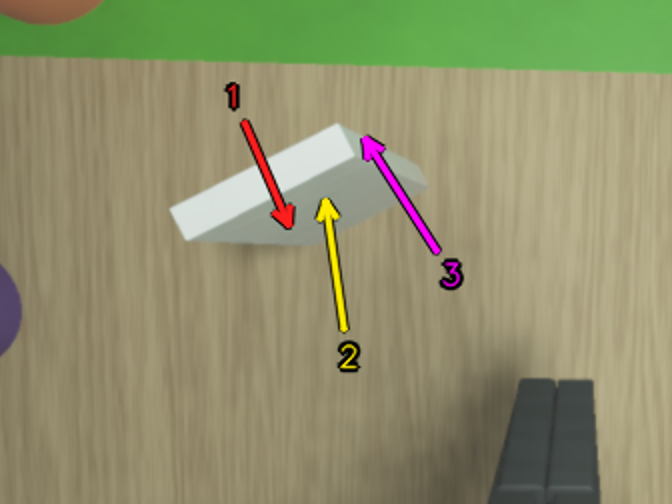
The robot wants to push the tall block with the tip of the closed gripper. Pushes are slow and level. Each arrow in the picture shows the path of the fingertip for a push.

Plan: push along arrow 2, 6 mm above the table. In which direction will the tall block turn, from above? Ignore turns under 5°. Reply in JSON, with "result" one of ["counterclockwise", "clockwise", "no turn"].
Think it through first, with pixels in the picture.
The push goes from (344, 329) to (325, 201).
In the picture, it goes mostly up.
The center of mass is at (323, 196). Projected to the push's height, it's at (360, 204).
The push's line passes left of the center of mass.
Pushing up, left of the center of mass, turns it clockwise.
Answer: {"result": "clockwise"}
